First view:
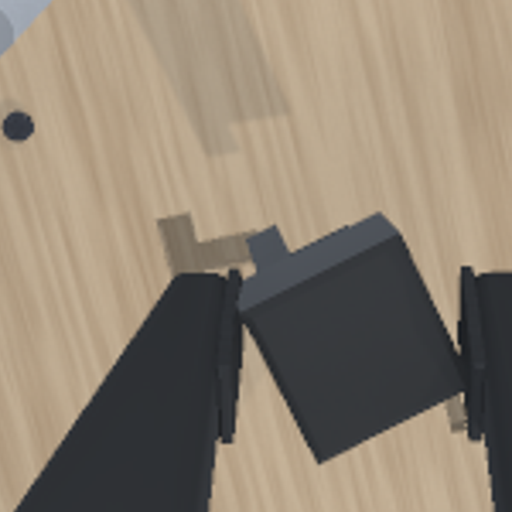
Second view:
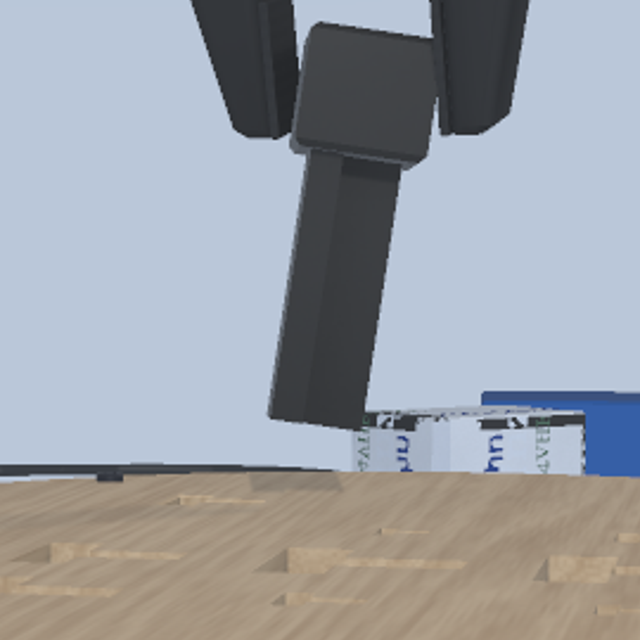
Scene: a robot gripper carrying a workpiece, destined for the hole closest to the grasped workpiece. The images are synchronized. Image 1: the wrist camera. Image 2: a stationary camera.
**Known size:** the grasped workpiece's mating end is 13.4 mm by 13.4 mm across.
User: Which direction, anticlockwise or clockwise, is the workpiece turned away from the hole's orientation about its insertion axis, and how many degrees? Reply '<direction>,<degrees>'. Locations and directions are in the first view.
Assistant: anticlockwise,13
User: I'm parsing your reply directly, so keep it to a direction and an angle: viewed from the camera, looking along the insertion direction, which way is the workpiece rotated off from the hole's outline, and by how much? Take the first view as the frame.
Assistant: counterclockwise 13°
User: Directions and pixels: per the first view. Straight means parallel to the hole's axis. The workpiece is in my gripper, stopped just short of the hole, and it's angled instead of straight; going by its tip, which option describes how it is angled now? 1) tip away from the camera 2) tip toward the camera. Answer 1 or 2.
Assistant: 1
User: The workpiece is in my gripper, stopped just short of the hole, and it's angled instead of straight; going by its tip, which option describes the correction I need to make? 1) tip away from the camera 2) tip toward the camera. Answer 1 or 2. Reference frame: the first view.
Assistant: 2
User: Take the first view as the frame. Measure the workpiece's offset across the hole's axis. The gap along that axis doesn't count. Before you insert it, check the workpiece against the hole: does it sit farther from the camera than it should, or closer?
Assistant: Closer
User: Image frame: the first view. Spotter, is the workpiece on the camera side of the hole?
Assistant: Yes
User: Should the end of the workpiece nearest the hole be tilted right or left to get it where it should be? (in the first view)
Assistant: right
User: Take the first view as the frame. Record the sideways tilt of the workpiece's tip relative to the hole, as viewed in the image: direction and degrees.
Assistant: Left, 5°
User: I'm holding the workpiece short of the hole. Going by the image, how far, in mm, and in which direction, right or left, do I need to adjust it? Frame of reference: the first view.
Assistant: 13.7 mm, left
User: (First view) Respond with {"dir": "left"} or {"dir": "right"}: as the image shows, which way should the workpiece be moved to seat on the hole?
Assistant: {"dir": "left"}
